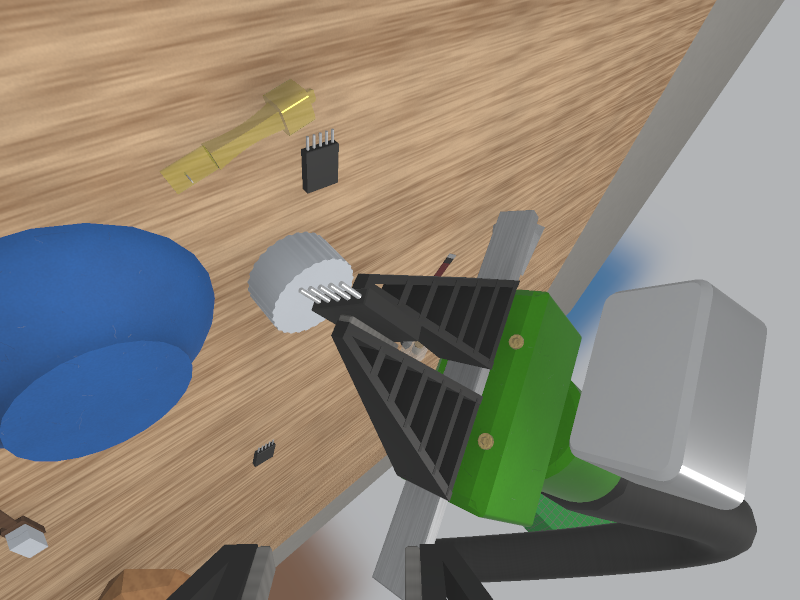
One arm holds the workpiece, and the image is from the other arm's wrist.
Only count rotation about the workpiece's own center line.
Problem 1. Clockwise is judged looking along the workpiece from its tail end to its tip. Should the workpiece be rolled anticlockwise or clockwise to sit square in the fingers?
Anticlockwise
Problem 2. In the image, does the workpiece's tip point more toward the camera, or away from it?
Toward
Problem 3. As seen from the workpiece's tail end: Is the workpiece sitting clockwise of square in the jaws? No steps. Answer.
Yes
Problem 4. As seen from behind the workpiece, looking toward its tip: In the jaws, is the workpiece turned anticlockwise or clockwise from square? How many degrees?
Clockwise, 11°
